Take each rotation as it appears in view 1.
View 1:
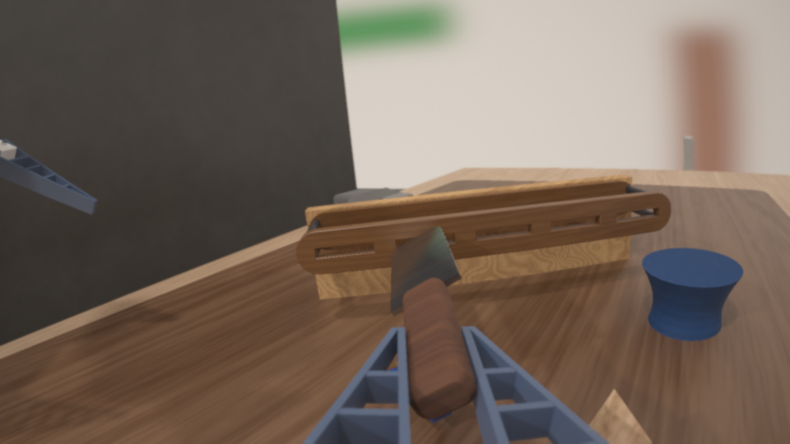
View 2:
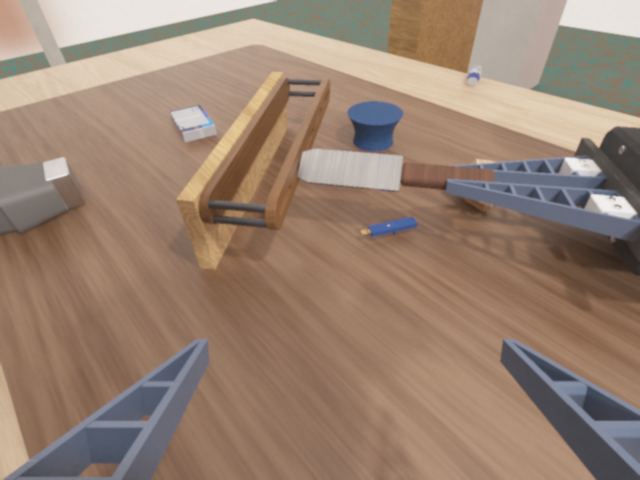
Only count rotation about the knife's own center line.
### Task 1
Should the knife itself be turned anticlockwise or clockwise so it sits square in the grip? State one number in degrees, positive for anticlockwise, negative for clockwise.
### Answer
-32
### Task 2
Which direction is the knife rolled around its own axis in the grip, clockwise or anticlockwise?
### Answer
anticlockwise
